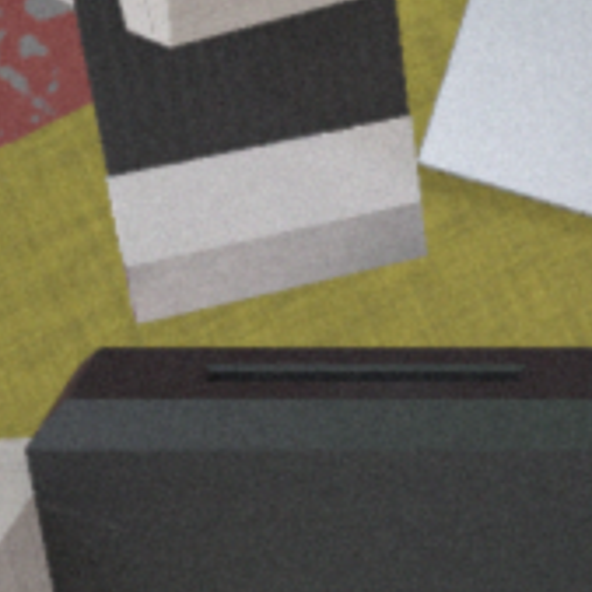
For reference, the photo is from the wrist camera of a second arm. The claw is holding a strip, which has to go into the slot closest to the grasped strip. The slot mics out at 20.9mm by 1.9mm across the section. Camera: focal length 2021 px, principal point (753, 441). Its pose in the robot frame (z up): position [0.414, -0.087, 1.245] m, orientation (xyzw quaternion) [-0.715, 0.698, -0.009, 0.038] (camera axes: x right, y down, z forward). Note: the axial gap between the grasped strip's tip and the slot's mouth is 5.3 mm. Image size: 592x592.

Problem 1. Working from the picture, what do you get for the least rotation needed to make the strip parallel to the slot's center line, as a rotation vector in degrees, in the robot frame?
[1, 1, -1]

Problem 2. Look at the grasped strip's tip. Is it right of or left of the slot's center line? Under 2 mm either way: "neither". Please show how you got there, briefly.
Leading end at (284, 286), slot at (362, 373)
Gap along the axis ≈ 5.3 mm
Pushed straight in, it lands at (293, 357)
Its miss has a component of 66.7 px left
Scale that way ≈ 15.18 px/mm
Offset = 66.7 / 15.18 = 4.4 mm
=> Left

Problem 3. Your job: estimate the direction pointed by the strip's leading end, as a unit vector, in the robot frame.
[-0.84, -0.03, -0.55]

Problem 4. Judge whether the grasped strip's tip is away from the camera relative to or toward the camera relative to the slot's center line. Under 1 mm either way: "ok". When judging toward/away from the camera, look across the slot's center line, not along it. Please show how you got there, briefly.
Leading end at (284, 286), slot at (362, 373)
Gap along the axis ≈ 5.3 mm
Pushed straight in, it lands at (293, 357)
Its miss has a component of 23.0 px away from the camera
Scale that way ≈ 6.59 px/mm
Offset = 23.0 / 6.59 = 3.5 mm
=> Away

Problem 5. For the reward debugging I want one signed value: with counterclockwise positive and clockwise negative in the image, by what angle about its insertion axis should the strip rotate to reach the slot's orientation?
-29°

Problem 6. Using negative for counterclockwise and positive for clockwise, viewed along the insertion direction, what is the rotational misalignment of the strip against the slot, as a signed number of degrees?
-29°

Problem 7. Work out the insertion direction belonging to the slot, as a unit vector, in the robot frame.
[-0.84, 0.00, -0.54]

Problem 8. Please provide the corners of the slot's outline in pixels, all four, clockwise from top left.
(209, 366), (520, 366), (517, 379), (202, 379)

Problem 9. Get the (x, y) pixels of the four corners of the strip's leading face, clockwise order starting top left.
(135, 318), (422, 251), (426, 255), (138, 323)

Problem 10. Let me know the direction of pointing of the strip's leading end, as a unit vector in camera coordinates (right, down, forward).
[0.03, 0.87, 0.49]
